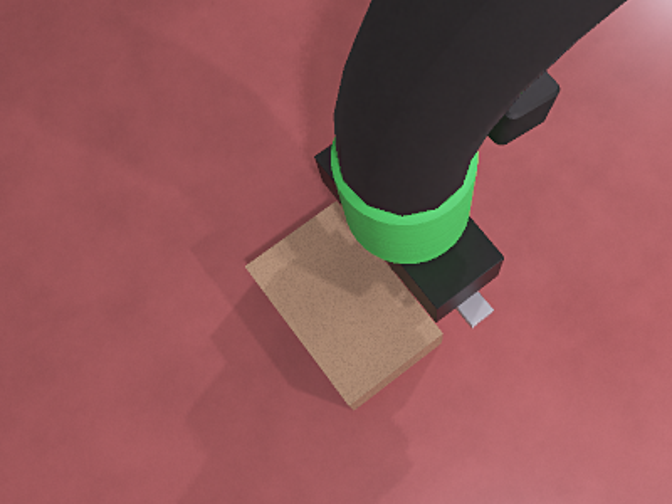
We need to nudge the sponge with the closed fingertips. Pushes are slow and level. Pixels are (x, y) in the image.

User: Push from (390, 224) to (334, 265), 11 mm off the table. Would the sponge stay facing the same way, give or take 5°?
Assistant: No
